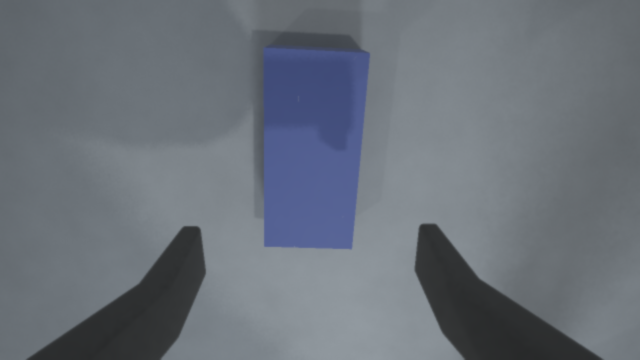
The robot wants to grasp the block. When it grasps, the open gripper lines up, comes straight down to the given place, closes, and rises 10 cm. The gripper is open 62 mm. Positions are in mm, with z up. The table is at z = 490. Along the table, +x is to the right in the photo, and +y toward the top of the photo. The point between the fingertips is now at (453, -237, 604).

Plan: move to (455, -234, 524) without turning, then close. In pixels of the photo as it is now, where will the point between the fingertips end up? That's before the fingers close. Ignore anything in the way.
(313, 157)

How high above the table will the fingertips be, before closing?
34 mm

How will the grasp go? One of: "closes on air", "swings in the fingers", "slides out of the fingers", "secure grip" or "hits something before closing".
closes on air

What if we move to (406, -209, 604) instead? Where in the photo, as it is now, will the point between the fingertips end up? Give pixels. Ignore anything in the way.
(132, 162)

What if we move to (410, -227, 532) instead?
(215, 149)

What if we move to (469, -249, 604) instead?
(364, 283)

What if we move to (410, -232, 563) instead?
(198, 183)

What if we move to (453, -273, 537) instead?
(310, 242)

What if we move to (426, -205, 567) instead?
(233, 116)

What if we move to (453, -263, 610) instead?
(311, 337)

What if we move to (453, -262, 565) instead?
(312, 254)
